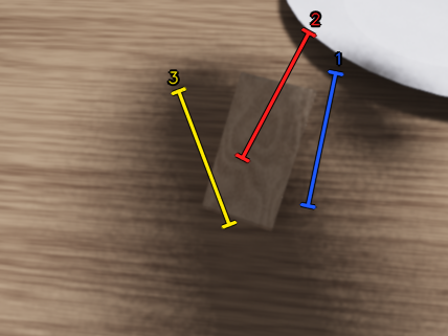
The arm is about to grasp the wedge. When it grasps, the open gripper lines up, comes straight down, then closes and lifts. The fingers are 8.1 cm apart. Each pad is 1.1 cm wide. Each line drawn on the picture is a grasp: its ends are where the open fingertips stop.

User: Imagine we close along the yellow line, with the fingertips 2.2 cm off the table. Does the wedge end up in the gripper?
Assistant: No.
